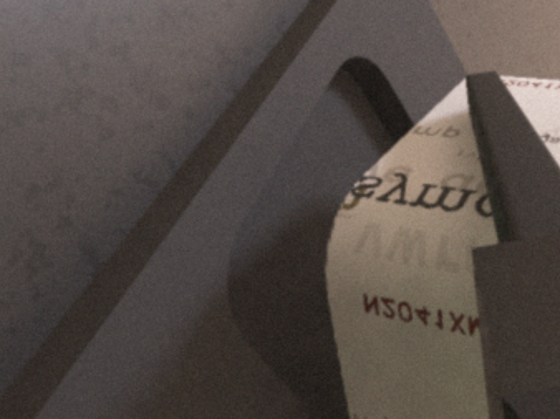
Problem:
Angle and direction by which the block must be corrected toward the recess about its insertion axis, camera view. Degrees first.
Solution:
16.1° counterclockwise
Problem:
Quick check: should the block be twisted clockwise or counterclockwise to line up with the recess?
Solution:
counterclockwise
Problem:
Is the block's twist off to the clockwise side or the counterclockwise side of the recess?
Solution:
clockwise
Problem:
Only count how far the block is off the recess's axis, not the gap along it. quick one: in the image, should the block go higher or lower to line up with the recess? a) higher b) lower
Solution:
a
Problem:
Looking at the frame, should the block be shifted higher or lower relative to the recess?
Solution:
Higher
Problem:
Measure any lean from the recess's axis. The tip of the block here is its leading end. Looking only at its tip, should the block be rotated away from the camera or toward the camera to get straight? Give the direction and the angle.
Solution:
Away from the camera, 4.4°
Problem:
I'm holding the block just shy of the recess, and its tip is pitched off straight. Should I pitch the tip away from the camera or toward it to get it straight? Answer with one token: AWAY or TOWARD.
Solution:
AWAY
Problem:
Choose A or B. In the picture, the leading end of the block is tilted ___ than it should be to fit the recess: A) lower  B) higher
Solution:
B
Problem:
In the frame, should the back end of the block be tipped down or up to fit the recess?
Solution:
up
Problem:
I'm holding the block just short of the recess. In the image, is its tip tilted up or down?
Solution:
Up
